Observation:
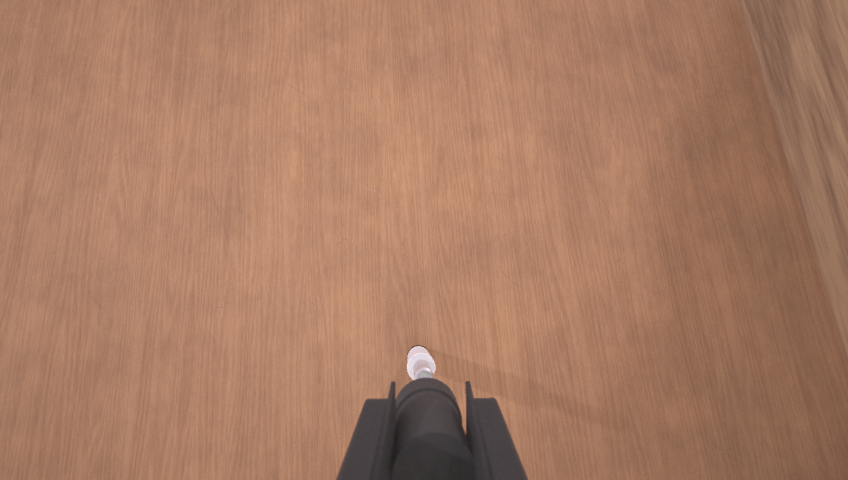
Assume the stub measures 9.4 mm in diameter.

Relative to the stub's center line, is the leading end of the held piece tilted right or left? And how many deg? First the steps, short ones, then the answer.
Leading end at (425, 409)
30 mm back along its center line: (433, 469)
If it were straight, that would be at (432, 443)
The difference has a component of 1.4 px right
At about 4.91 px/mm, that's 1.4 / 4.91 = 0.3 mm
Its tail end leans asin(0.3 / 30) = 1° that way, so its leading end points left
So: 1° left
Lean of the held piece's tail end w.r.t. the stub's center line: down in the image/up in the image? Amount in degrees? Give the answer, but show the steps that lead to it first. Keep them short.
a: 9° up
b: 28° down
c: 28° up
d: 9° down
Leading end at (425, 409)
30 mm back along its center line: (433, 469)
If it were straight, that would be at (432, 443)
The difference has a component of 26.1 px down in the image
At about 5.44 px/mm, that's 26.1 / 5.44 = 4.8 mm
Its tail end leans asin(4.8 / 30) = 9° that way, so its leading end points up in the image
So: d
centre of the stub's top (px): (424, 378)
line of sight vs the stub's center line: 8°
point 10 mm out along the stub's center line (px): (425, 382)
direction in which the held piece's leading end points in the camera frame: [-0.05, 0.06, 1.00]
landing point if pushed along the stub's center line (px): (419, 376)
